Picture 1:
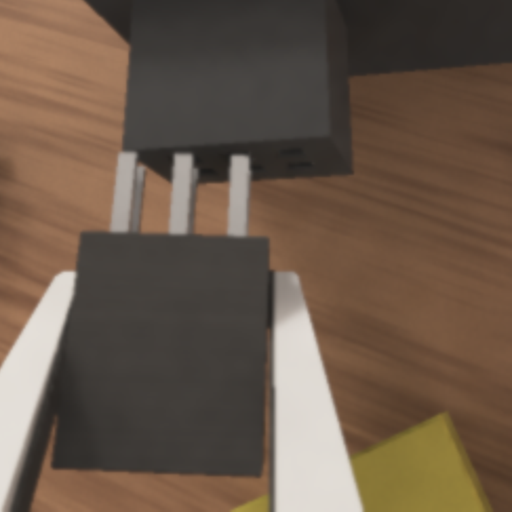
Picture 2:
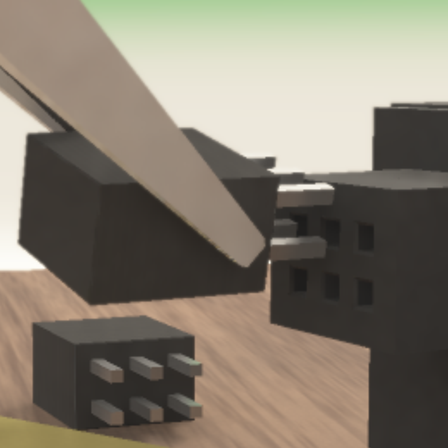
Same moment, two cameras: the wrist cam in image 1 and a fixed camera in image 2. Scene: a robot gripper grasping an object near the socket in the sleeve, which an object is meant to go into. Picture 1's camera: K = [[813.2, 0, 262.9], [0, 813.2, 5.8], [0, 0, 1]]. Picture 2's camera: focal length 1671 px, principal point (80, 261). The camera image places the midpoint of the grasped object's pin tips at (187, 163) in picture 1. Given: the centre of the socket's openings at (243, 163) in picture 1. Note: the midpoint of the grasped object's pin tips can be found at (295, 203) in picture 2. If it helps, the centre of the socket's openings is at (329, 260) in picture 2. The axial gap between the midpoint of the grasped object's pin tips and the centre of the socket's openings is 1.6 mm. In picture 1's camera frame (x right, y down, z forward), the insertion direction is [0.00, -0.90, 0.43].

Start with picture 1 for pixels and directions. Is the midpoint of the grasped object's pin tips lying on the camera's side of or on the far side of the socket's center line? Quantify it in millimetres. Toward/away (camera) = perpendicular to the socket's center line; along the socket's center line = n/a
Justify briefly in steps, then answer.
Picture 1: tip at (187, 163), socket at (243, 163)
Picture 2: tip at (295, 203), socket at (329, 260)
Let g be the gap along the axis, d the offset away from picture 1's camera, and s the offset to the right in picture 1
s ≈ -8.5 mm
In picture 1 it looks 0.1 mm out along the axis: 0.97 g + 0.25 d + 0.01 s = 0.1
In picture 2 it looks -8.8 mm across the axis (down is positive): 0.9 d + 0.44 s = -8.8
Solving: g = 1.6 mm, d = -5.6 mm
Answer: Camera's side, 5.6 mm

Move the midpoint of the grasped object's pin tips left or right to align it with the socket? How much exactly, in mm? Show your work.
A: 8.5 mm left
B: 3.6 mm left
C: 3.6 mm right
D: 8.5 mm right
Tip at (187, 163), socket at (243, 163)
Gap along the axis ≈ 1.6 mm
Pushed straight in, it lands at (187, 152)
Its miss has a component of 56.1 px left
Scale that way ≈ 6.62 px/mm
Offset = 56.1 / 6.62 = 8.5 mm
Answer: D

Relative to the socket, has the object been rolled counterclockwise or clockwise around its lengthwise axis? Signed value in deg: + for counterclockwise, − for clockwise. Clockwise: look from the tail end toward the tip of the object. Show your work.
Across its tip, its midline runs from (125, 161) to (249, 165)
Matched to the socket, that would run from (129, 165) to (247, 161)
So it's rolled about 13° clockwise
Answer: -13

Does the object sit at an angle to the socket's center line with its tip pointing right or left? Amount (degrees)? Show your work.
Tip at (187, 163)
30 mm back along its center line: (170, 388)
If it were straight, that would be at (178, 389)
The difference has a component of 7.9 px left
At about 7.64 px/mm, that's 7.9 / 7.64 = 1.0 mm
Its tail end leans asin(1.0 / 30) = 2° that way, so its tip points right
Answer: Right, 2 degrees

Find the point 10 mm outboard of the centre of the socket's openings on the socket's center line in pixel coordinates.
(243, 229)

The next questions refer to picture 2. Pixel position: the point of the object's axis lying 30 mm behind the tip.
(114, 213)

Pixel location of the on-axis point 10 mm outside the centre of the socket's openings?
(272, 265)

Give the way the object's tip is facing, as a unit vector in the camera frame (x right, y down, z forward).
[0.90, -0.06, 0.42]

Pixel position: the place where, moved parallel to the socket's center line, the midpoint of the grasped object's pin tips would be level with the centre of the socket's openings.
(305, 202)

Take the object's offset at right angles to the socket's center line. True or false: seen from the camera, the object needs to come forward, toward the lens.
True
